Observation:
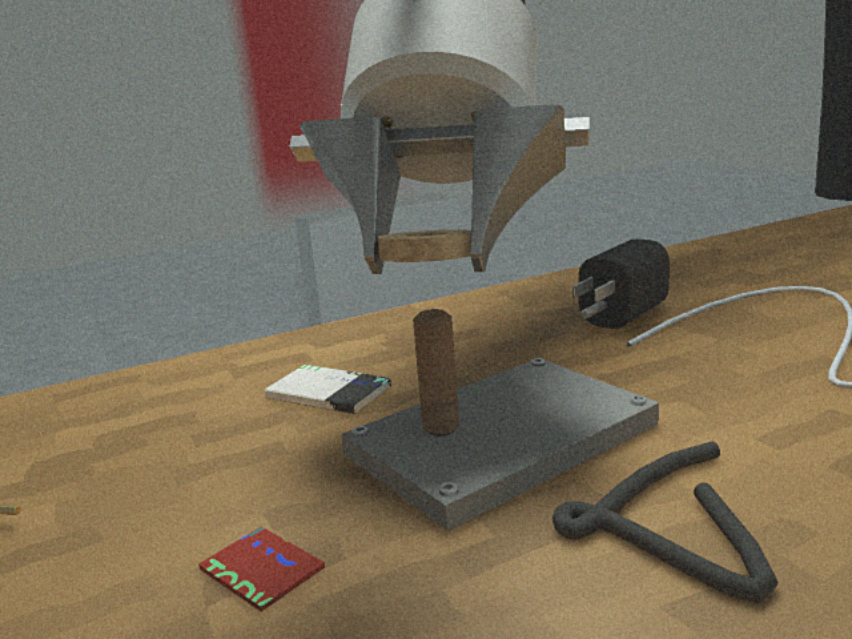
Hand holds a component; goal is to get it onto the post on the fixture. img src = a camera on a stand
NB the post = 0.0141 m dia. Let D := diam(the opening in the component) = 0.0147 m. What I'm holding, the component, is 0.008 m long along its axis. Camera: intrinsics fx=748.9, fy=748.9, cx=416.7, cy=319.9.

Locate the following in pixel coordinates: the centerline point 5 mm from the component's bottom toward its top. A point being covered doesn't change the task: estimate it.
[426, 241]
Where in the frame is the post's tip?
[431, 313]
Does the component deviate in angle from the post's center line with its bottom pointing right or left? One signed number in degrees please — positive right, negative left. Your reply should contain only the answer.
-1
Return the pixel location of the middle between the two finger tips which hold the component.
[424, 266]
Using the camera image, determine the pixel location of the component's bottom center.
[427, 256]
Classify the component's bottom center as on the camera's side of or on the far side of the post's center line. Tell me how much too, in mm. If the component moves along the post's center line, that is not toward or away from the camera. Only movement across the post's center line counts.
0.2 mm to the camera's side
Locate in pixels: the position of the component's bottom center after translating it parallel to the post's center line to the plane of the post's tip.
[431, 313]
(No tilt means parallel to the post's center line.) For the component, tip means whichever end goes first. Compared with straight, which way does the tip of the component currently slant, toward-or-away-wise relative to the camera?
Toward the camera
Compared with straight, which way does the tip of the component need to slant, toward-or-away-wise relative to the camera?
Away from the camera
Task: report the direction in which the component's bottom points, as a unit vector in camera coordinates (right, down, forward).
[0.06, 0.98, 0.19]
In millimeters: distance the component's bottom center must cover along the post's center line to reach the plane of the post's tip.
21.3 mm
